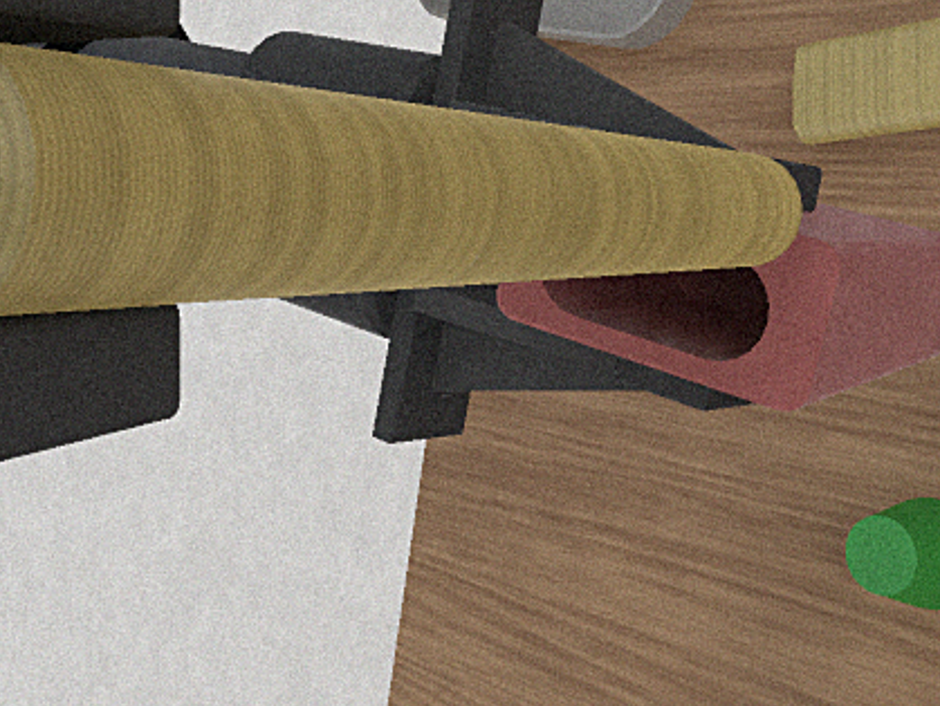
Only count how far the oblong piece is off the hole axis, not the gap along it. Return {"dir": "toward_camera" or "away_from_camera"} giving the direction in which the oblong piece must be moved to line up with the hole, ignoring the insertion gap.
{"dir": "away_from_camera"}
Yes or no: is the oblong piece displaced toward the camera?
Yes
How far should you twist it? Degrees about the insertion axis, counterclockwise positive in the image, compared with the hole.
-7.8
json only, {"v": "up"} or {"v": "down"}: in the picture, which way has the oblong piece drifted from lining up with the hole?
{"v": "up"}
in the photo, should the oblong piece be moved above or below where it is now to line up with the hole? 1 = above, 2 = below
2
